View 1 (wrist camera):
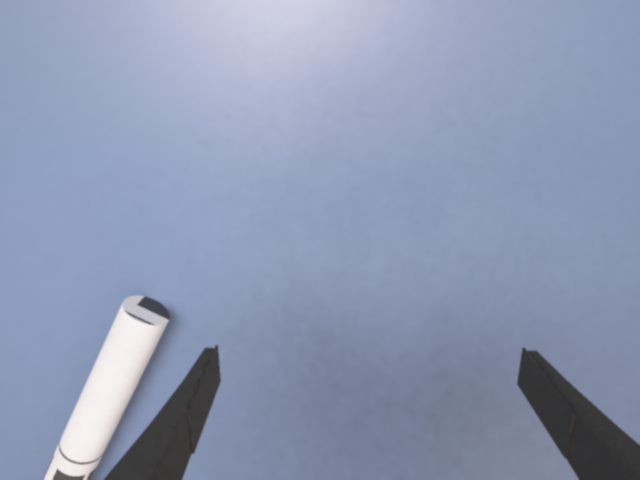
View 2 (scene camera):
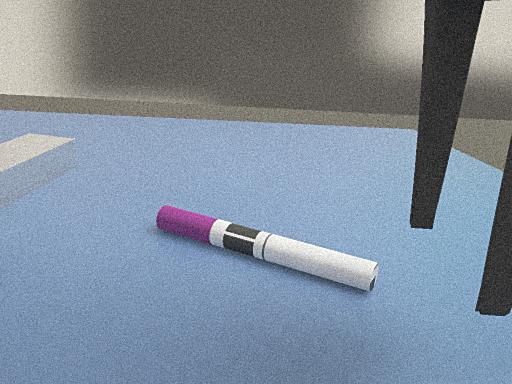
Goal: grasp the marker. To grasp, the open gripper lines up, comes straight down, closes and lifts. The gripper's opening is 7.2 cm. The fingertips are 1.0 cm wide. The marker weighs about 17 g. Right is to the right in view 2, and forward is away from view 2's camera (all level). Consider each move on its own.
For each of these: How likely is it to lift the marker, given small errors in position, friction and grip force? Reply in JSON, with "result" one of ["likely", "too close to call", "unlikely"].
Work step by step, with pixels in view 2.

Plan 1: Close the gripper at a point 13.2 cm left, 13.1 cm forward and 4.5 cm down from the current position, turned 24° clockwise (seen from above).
Open fingertips: (129, 240) and (191, 206)
Their height above the table: 0.6 cm
Way in: clear.
The fingers overlap it by 1.0 cm from their tips.
Width at the pads: 1.5 cm
Once gripped, the pads press on it head-on.
Weight: about 17 g
Center of mass: (258, 244), 6.7 cm horizontally from the middle of where it's gripped
The pads can hold that.
Answer: {"result": "likely"}

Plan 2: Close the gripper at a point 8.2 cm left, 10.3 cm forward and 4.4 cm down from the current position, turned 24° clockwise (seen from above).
Open fingertips: (212, 266) and (262, 224)
Their height above the table: 0.7 cm
Way in: clear.
The fingers overlap it by 0.9 cm from their tips.
Width at the pads: 1.6 cm
Once gripped, the pads press on it head-on.
Weight: about 17 g
Center of mass: (258, 244), 1.0 cm horizontally from the middle of where it's gripped
The pads can hold that.
Answer: {"result": "likely"}

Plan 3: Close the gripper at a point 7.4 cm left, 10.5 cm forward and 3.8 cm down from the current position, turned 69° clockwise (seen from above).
Open fingertips: (196, 240) and (308, 230)
Their height above the table: 1.3 cm
Way in: clear.
The fingers overlap it by 0.3 cm from their tips.
They meet a corner or a slope.
That's too steep for friction to hold.
Answer: {"result": "unlikely"}

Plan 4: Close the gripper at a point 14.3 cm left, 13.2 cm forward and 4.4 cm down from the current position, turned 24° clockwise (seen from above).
Open fingertips: (112, 237) and (176, 203)
Their height above the table: 0.7 cm
Way in: clear.
Between the pads: nothing. They close 0.2 cm to the side of it.
Answer: {"result": "unlikely"}

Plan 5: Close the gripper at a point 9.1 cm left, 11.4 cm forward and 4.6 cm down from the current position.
Open fingertips: (228, 218) and (224, 264)
Their height above the table: 0.5 cm
Way in: clear.
The fingers overlap it by 1.1 cm from their tips.
Width at the pads: 2.3 cm
Once gripped, the pads press on it head-on.
Weight: about 17 g
Center of mass: (258, 244), 2.3 cm horizontally from the middle of where it's gripped
The pads can hold that.
Answer: {"result": "likely"}

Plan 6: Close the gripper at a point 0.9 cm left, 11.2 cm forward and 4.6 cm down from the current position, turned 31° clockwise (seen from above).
Open fingertips: (337, 270) and (376, 232)
Their height above the table: 0.6 cm
Way in: a finger hits the marker at (347, 256).
Answer: {"result": "unlikely"}

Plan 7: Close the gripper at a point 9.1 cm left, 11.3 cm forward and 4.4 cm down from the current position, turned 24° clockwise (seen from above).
Open fingertips: (197, 257) and (249, 218)
Their height above the table: 0.7 cm
Way in: clear.
The fingers overlap it by 0.9 cm from their tips.
Width at the pads: 1.6 cm
Once gripped, the pads press on it head-on.
Weight: about 17 g
Center of mass: (258, 244), 2.2 cm horizontally from the middle of where it's gripped
The pads can hold that.
Answer: {"result": "likely"}

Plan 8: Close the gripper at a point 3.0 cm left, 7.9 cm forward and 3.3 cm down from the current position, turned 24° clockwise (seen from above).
Open fingertips: (316, 276) and (349, 229)
Their height above the table: 1.9 cm
Way in: clear.
Between the pads: nothing. They close 0.2 cm short of it.
Answer: {"result": "unlikely"}
